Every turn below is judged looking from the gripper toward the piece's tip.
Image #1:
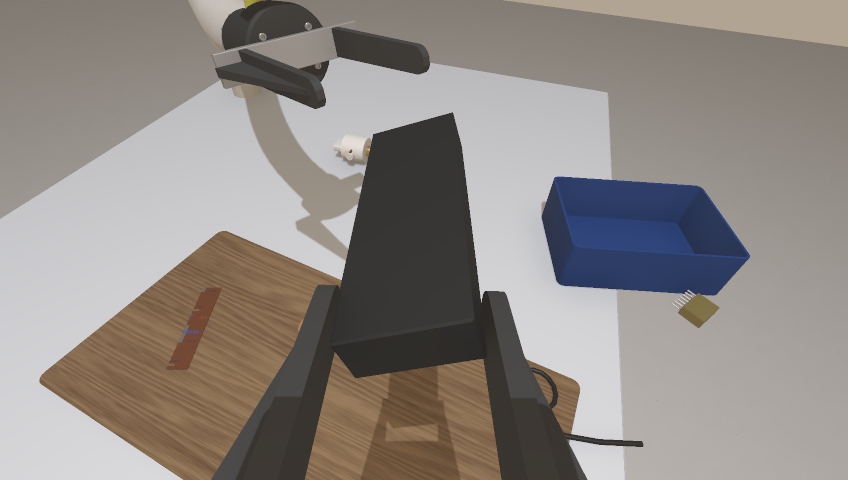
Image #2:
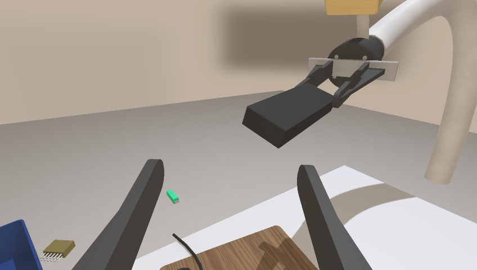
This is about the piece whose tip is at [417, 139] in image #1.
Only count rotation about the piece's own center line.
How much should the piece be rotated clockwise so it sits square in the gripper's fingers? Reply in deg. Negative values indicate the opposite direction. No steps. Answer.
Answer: 19
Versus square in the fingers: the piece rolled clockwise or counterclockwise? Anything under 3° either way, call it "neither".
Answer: Counterclockwise
